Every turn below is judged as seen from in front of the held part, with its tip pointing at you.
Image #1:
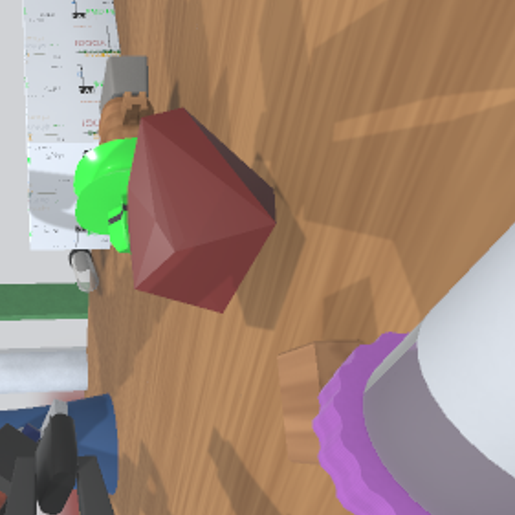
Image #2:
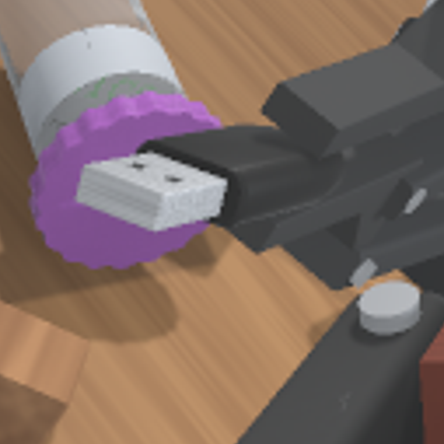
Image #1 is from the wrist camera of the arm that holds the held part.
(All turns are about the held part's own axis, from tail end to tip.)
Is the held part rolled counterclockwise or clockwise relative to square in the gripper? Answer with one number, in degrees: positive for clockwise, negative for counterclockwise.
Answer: -21.0
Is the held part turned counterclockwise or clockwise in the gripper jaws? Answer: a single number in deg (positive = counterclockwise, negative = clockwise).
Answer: 21.0
